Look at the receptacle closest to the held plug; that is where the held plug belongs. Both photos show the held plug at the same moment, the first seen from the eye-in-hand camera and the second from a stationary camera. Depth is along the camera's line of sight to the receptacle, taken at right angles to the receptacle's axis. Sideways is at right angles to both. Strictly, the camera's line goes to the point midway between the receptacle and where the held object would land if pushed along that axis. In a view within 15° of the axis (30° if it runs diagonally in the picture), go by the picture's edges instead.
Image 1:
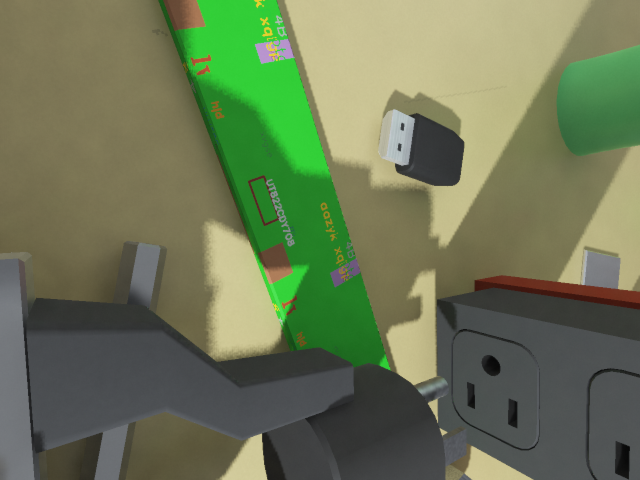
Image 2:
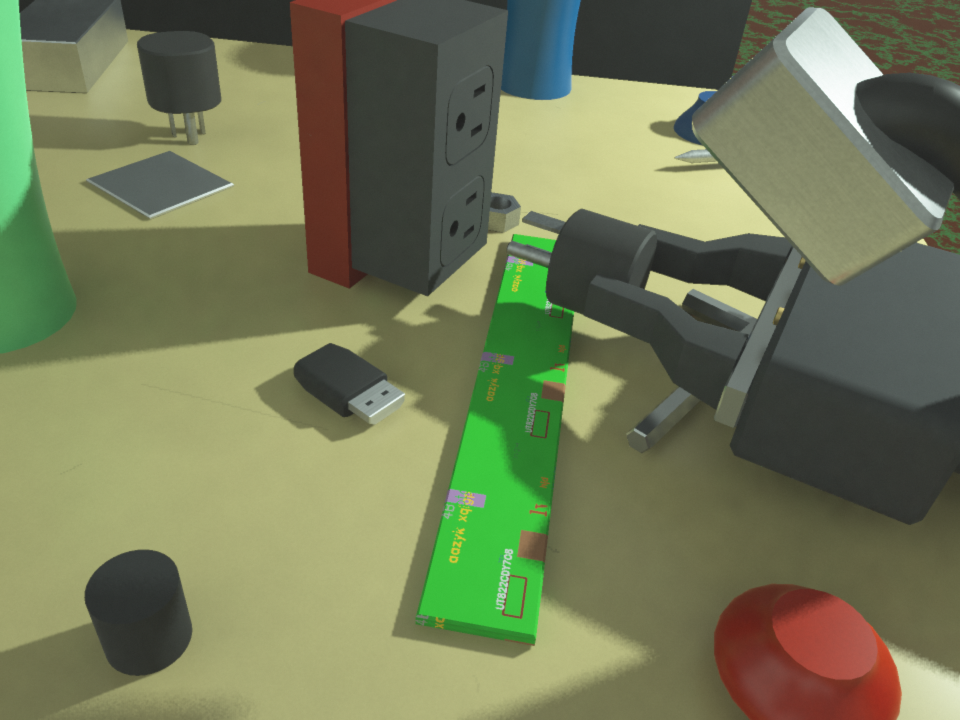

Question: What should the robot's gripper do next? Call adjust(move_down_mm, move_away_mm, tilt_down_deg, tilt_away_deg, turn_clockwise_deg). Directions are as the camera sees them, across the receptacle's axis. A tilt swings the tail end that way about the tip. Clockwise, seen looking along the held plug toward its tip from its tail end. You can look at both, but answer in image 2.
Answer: adjust(0.1, -0.1, 0, 0, 0)
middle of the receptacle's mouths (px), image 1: (490, 386)
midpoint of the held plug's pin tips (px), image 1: (442, 408)
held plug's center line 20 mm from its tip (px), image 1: (383, 435)
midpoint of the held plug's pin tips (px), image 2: (516, 239)
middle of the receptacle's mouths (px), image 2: (462, 221)
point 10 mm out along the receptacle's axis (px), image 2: (488, 230)
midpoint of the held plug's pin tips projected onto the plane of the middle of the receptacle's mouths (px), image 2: (462, 221)
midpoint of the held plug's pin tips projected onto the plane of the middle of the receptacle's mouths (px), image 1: (490, 386)
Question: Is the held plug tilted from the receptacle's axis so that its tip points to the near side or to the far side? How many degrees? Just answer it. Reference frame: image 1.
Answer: 0.3° to the near side
